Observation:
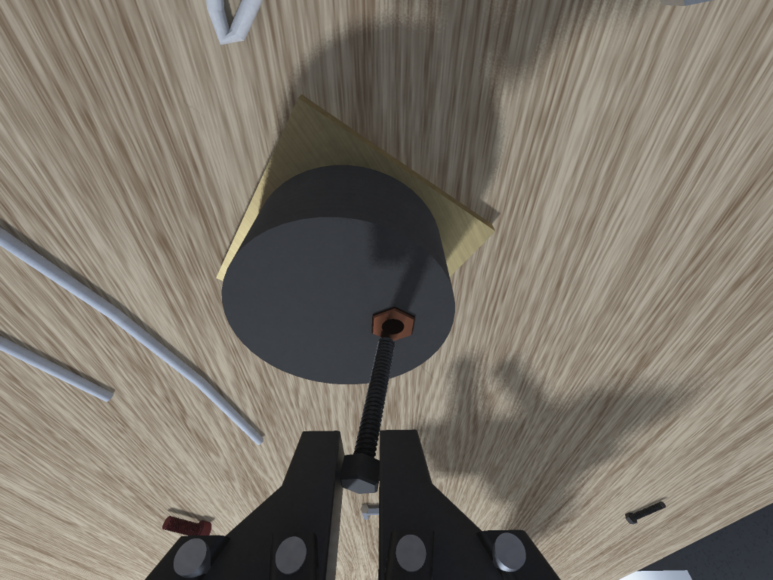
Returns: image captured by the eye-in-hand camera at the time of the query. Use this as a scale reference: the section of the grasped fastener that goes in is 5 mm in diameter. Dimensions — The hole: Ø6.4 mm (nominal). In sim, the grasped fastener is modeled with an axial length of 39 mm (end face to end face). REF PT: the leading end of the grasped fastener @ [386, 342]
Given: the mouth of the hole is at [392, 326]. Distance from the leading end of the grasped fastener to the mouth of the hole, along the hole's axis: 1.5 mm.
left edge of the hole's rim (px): [381, 327]
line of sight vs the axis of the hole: 47 degrees
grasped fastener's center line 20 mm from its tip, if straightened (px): [387, 405]
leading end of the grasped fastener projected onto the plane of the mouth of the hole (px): [386, 338]
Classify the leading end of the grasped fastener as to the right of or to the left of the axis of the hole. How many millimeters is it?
1.8 mm left
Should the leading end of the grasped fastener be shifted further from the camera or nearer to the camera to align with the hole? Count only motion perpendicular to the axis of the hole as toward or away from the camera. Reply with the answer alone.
nearer
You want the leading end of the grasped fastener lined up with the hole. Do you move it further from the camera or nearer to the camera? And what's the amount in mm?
4.9 mm nearer
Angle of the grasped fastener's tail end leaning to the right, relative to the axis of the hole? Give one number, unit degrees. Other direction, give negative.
-9
